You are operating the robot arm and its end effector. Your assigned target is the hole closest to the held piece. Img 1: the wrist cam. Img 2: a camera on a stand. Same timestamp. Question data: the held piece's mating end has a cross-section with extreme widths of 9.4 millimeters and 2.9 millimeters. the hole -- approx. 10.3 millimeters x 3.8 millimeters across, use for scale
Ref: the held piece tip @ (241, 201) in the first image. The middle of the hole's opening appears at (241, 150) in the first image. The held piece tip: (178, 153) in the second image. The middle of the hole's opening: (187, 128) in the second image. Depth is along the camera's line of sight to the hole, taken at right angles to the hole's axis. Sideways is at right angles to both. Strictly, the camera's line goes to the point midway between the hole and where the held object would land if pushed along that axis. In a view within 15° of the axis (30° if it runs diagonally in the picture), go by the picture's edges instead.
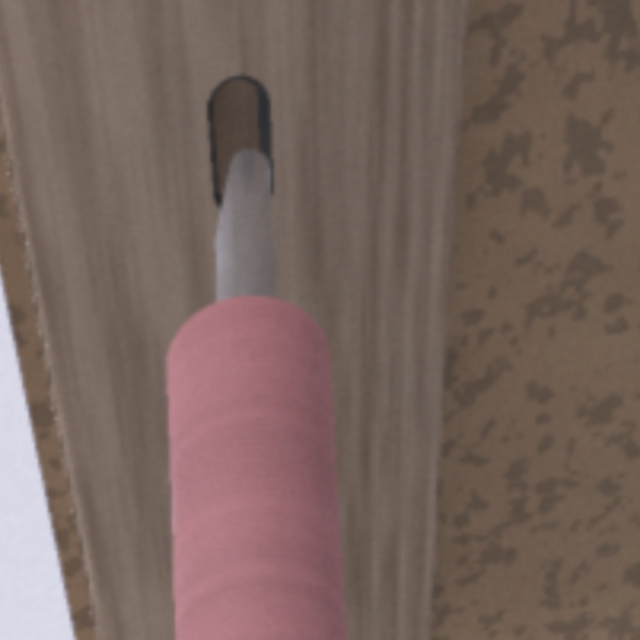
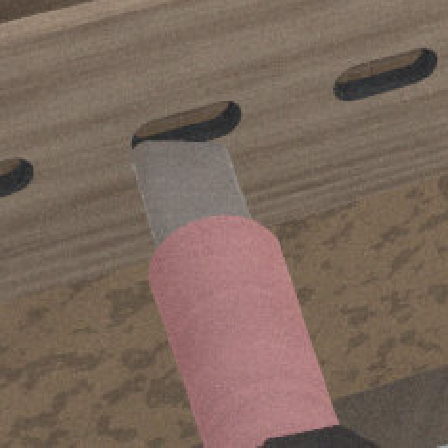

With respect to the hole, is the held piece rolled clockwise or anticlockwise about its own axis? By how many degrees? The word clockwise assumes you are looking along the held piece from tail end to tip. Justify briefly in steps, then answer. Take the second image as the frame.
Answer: Across its tip, its midline runs from (132, 152) to (223, 154)
Matched to the hole, that would run from (132, 161) to (224, 145)
So it's rolled about 12° clockwise
Answer: clockwise, 12 degrees

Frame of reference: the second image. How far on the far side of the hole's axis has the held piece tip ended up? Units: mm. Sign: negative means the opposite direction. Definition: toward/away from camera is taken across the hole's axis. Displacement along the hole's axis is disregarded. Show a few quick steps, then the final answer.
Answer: The second image: tip at (178, 153), hole at (187, 128)
The first image: tip at (241, 201), hole at (241, 150)
Let g be the gap along the axis, d the offset away from the second image's camera, and s the offset to the right in the second image
s ≈ -1.8 mm
In the second image it looks 1.7 mm out along the axis: 0.75 g + 0.67 d = 1.7
In the first image it looks -1.7 mm across the axis (right is positive): 1.0 d + 0.08 s = -1.7
Solving: g = 3.7 mm, d = -1.6 mm
Answer: -1.6

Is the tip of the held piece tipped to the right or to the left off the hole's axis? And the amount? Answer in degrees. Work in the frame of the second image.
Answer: right, 5 degrees

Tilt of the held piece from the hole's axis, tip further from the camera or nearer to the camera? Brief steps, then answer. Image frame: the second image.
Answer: Tip at (178, 153)
30 mm back along its center line: (244, 351)
If it were straight, that would be at (297, 389)
The difference has a component of 49.2 px nearer to the camera
At about 6.91 px/mm, that's 49.2 / 6.91 = 7.1 mm
Its tail end leans asin(7.1 / 30) = 14° that way, so its tip points further from the camera
Answer: further
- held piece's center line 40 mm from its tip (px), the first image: (260, 621)
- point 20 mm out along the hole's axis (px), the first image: (307, 279)
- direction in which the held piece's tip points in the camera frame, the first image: [-0.05, -0.81, 0.59]
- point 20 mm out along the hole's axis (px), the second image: (262, 275)
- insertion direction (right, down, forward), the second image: [-0.39, -0.60, 0.70]
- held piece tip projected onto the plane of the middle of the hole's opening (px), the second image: (165, 127)
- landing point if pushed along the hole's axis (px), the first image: (231, 179)
